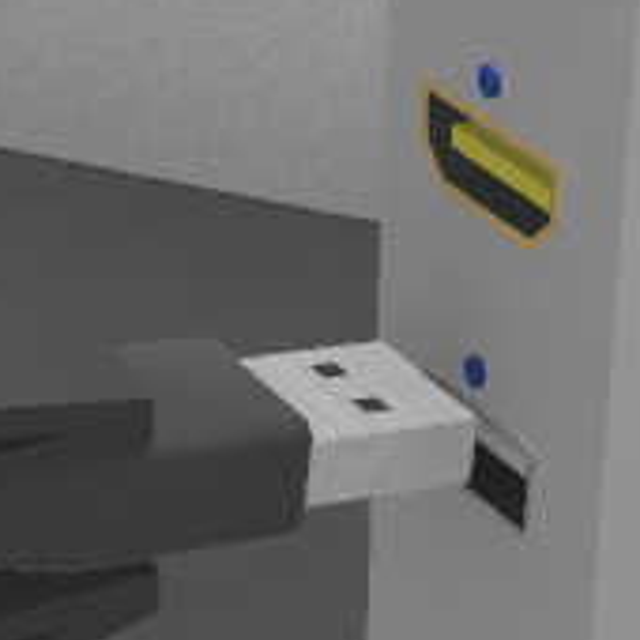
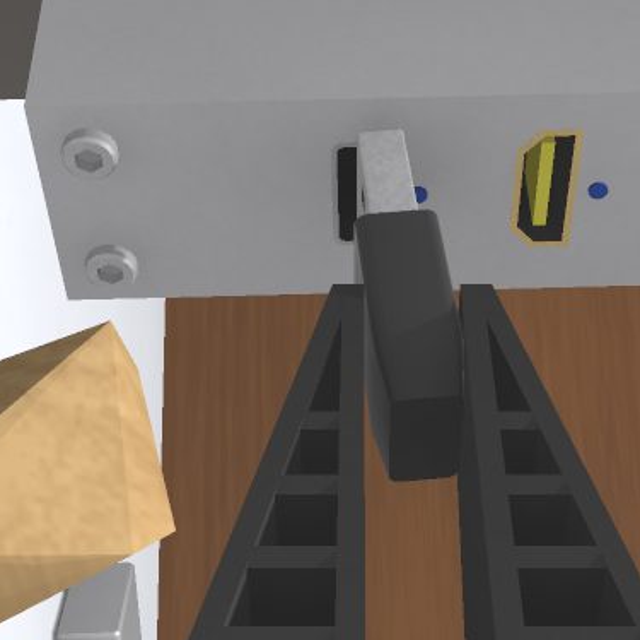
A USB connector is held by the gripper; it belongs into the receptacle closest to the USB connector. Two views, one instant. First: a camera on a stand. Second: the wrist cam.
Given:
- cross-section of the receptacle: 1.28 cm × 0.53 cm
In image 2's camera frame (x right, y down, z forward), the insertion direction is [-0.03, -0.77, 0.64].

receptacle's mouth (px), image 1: (473, 451)
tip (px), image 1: (426, 410)
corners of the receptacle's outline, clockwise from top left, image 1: (423, 371), (529, 455), (525, 534), (420, 447)
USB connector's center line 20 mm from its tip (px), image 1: (136, 451)
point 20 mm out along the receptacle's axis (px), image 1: (181, 519)
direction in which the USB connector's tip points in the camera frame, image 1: [0.87, -0.18, 0.45]
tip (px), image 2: (379, 176)
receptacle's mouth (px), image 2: (363, 195)
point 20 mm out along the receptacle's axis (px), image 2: (370, 342)
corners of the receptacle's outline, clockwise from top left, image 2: (336, 147), (390, 145), (389, 239), (339, 241)
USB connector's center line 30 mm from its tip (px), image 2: (420, 411)
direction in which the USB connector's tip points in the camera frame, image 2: [-0.11, -0.77, 0.63]
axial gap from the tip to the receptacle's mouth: 1.3 mm
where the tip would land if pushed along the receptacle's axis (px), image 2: (378, 167)
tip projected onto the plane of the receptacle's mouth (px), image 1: (444, 406)

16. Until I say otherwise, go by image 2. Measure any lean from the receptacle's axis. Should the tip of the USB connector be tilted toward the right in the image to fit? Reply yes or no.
yes

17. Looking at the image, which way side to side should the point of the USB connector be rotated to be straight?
Right

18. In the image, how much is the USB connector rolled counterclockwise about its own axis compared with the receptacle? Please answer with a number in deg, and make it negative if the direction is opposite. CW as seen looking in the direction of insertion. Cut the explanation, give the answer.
0

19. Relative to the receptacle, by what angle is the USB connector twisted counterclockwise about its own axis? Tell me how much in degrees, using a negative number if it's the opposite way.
0

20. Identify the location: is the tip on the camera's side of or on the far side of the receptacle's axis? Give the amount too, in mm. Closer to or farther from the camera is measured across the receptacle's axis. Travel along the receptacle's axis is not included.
camera's side, 3.6 mm

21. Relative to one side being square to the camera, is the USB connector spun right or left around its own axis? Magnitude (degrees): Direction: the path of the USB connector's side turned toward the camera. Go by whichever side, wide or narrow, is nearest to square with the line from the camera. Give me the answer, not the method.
right, 8 degrees

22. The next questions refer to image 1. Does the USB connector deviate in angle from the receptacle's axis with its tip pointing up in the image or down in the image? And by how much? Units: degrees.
down, 4 degrees

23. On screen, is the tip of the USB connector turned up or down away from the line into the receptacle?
down
